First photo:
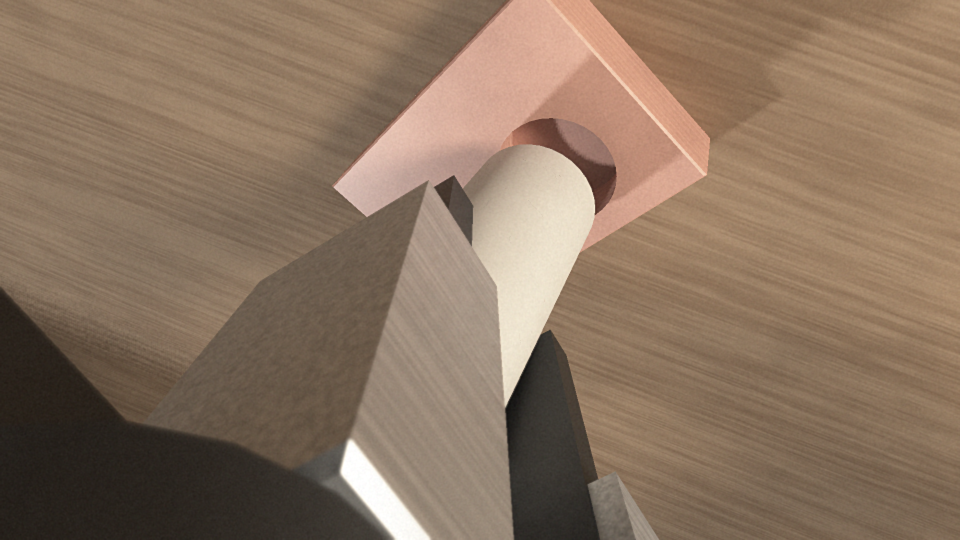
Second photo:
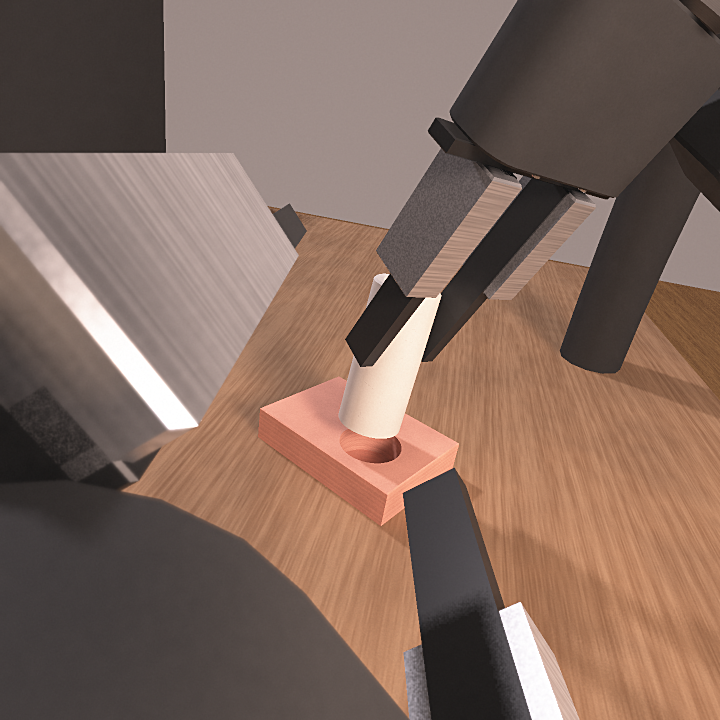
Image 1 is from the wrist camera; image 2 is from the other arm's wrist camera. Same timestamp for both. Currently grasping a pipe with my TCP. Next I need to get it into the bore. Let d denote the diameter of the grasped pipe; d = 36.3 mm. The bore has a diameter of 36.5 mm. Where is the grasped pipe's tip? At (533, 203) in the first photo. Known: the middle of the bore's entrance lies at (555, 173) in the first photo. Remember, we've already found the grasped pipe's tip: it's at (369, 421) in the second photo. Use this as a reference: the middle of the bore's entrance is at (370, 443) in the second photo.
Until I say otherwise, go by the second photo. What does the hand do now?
Swing the pipe's back end 5.0° left and 4.8° toward the camera, pivoting on its leading end. Shift the pipe 3.2 mm right and 3.1 mm toward the camera. Then guide it straight in.
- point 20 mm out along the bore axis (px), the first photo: (539, 211)
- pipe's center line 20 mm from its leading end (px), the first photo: (510, 237)
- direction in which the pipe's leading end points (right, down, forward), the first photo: [0.36, -0.53, 0.76]
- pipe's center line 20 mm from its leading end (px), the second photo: (377, 390)
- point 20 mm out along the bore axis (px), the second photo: (376, 414)
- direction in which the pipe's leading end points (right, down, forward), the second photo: [-0.24, 0.90, 0.37]
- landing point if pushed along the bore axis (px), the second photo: (365, 439)
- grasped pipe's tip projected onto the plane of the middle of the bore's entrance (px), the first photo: (543, 179)
